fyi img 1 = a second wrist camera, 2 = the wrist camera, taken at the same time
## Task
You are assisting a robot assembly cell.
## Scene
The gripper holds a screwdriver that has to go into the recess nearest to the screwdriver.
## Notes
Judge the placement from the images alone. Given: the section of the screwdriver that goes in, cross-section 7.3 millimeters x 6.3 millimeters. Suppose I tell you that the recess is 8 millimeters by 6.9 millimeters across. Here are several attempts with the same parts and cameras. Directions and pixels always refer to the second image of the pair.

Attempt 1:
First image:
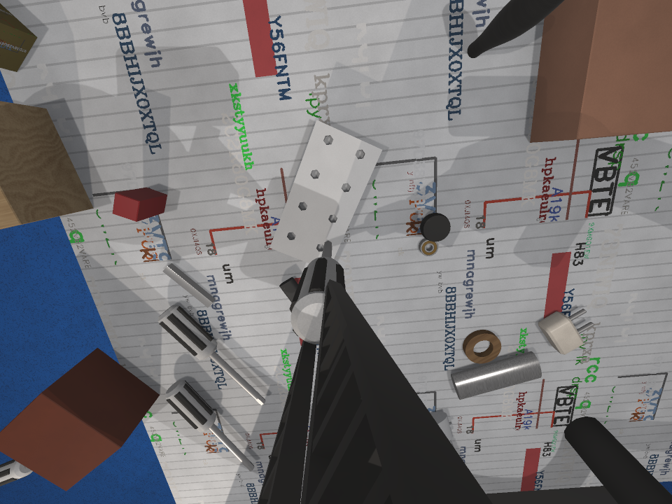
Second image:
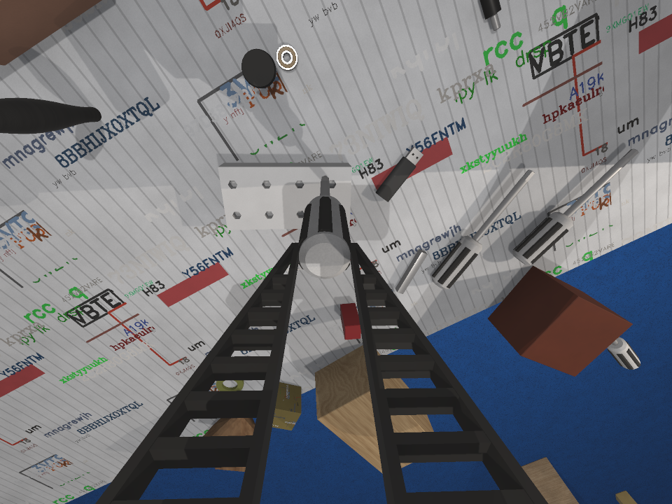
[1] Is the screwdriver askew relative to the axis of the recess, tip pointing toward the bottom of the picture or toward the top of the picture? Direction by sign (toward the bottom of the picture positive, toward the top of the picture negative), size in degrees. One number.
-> -1.5
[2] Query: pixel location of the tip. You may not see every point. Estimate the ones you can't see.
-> (325, 179)

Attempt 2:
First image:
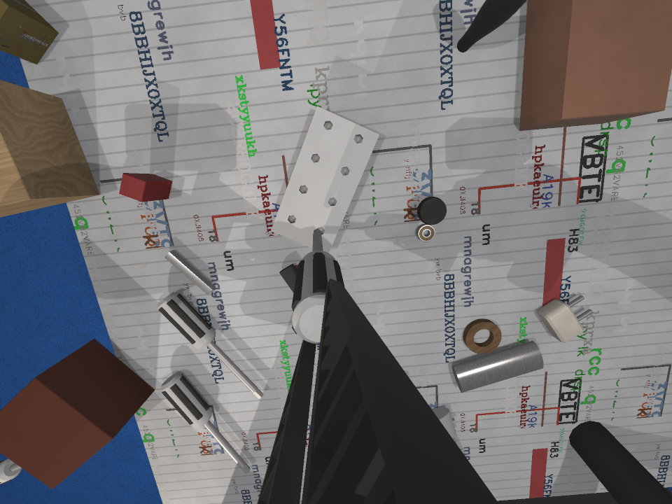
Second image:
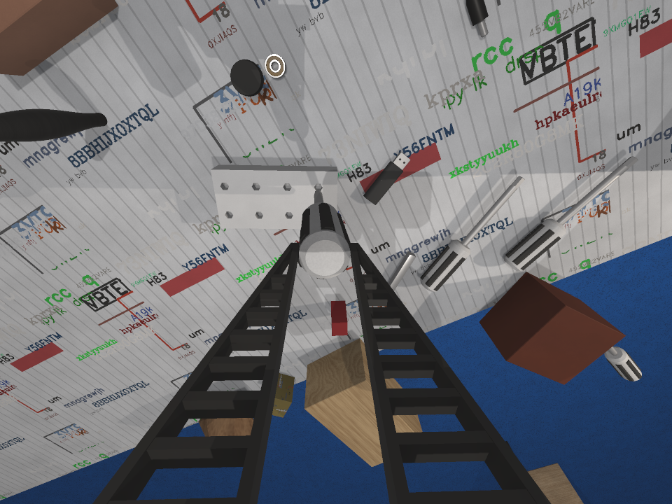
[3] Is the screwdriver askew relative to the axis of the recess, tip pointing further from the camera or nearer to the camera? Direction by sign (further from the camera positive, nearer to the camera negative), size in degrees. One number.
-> 5.7
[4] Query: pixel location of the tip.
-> (318, 193)

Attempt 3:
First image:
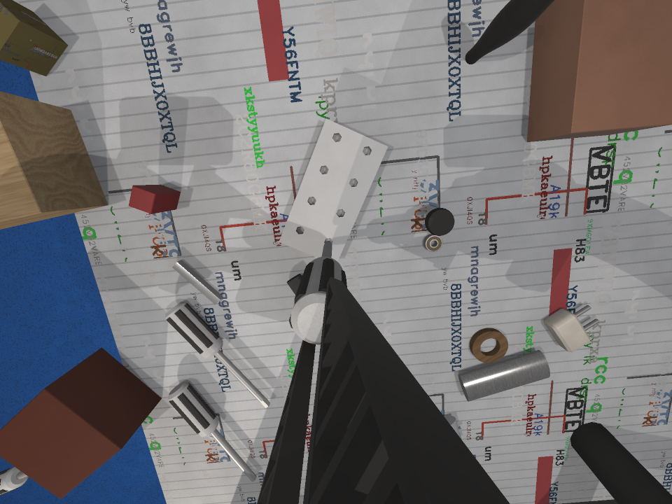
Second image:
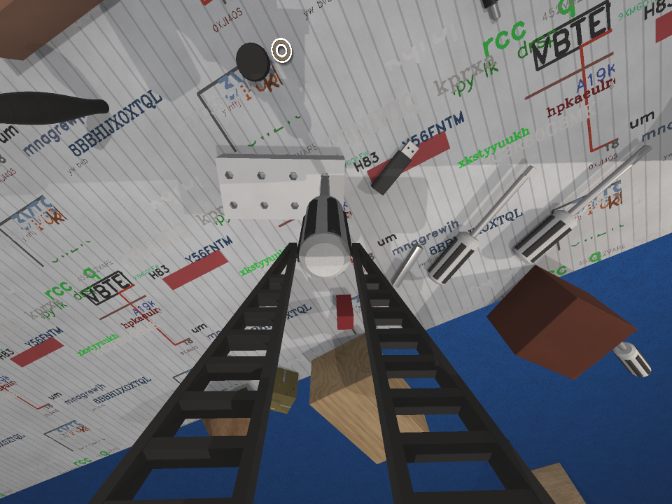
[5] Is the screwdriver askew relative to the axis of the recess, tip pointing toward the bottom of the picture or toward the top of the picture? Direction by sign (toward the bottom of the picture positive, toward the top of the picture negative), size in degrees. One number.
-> 0.0
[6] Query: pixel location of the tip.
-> (325, 179)

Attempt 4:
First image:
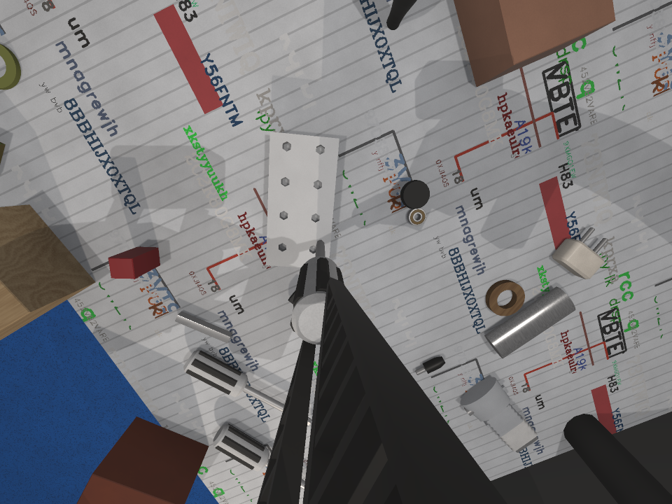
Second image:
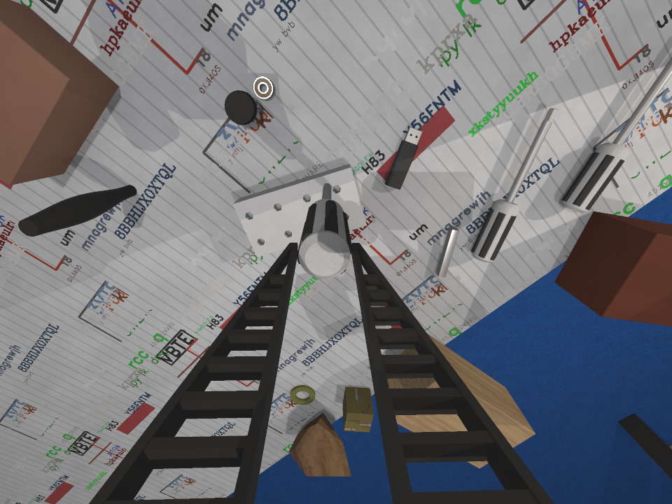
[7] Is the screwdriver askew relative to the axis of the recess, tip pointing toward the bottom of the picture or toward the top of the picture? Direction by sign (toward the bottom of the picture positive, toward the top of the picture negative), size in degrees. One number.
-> 0.0
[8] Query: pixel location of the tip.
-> (327, 186)

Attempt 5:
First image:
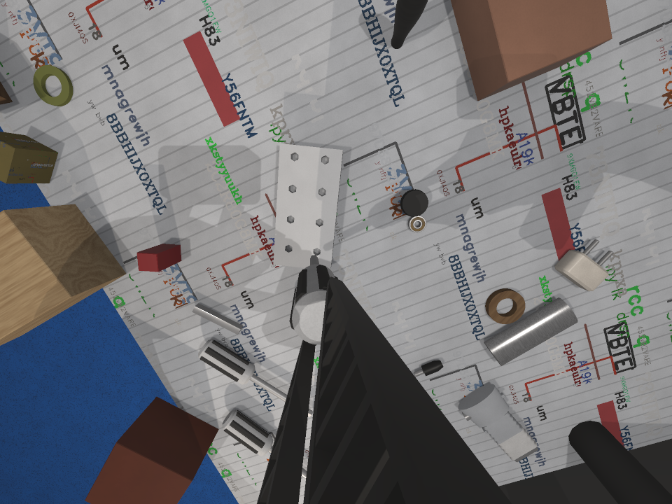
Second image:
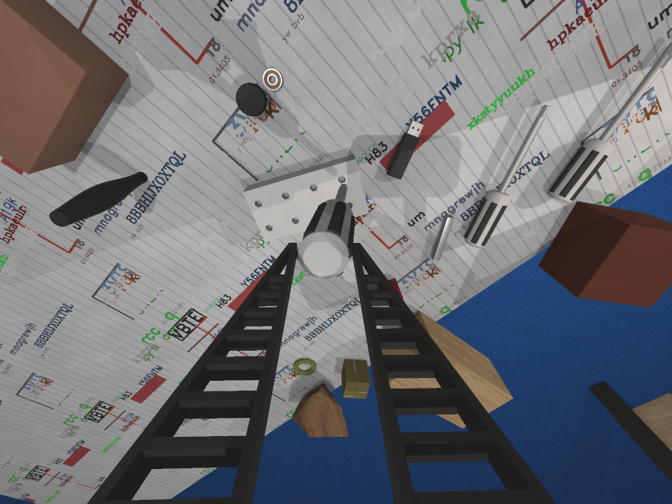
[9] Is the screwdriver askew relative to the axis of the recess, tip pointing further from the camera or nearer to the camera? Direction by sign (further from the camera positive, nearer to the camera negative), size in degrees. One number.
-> 6.5
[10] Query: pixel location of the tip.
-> (343, 187)
